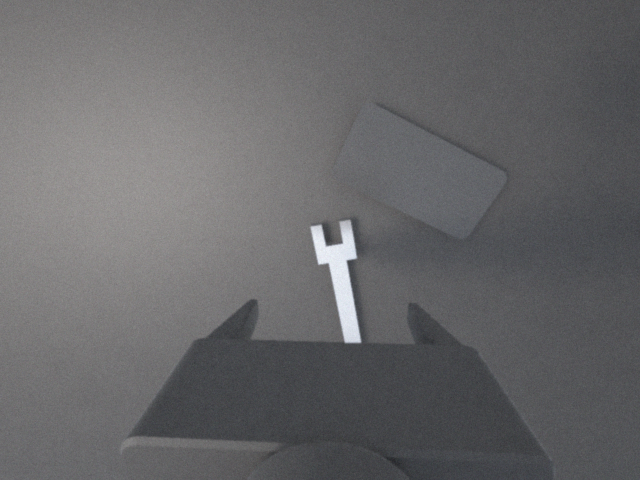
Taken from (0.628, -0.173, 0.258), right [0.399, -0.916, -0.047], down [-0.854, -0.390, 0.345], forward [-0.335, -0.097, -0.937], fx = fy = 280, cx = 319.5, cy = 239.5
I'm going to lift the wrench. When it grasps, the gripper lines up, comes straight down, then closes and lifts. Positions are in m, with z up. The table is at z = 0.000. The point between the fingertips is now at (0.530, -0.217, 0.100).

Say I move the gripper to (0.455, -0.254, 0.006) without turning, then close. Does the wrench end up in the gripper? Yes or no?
Yes

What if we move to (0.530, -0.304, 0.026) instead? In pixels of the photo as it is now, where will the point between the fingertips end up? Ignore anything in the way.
(417, 298)

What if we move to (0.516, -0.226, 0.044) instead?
(335, 289)
